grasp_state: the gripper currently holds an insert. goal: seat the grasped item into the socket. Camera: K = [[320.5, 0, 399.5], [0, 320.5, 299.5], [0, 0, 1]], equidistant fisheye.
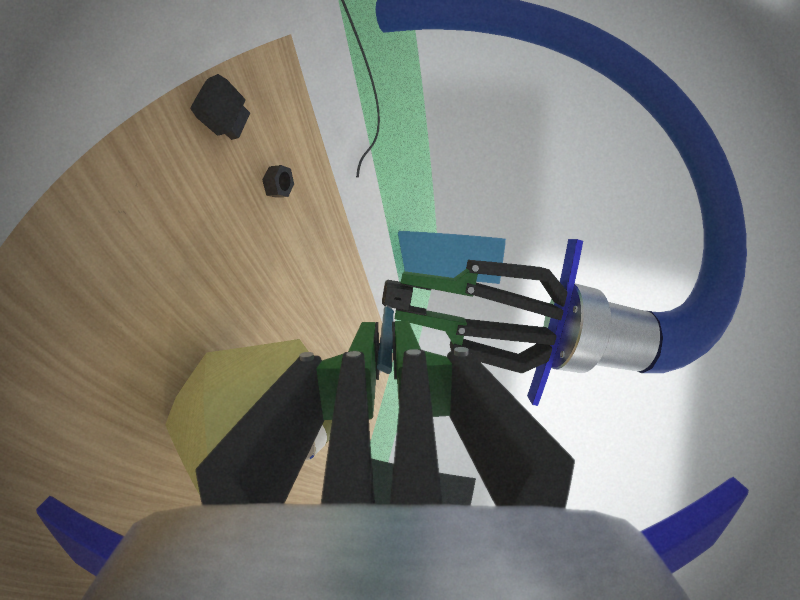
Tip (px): (389, 306)
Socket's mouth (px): (397, 298)
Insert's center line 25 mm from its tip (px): (388, 320)
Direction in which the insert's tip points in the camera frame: [-0.01, -0.27, 0.96]
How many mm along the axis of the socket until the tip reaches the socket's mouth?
Hard to tell from nearly end-on: roughly 3 to 25 mm. A look from the side would help.
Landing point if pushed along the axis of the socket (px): (388, 301)
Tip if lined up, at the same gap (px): (398, 304)
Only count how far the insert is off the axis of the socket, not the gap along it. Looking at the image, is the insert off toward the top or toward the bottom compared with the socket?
It's off toward the bottom of the image.
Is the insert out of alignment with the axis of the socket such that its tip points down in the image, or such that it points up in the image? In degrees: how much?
4° up
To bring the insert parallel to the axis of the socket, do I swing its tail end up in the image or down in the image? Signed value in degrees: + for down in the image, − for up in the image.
-4
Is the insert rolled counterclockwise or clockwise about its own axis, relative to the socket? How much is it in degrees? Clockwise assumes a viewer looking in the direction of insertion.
Hard to tell from this view: probably between 24° clockwise and 10° counterclockwise. A closer look or another angle would help.
